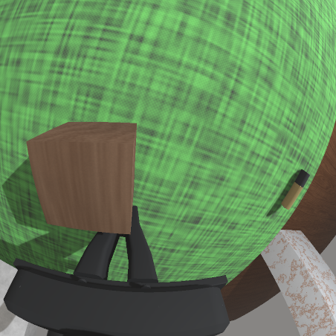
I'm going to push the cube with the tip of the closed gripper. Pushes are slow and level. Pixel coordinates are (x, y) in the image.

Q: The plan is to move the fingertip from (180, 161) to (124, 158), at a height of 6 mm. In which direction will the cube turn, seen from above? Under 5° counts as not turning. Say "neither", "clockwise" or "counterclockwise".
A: neither
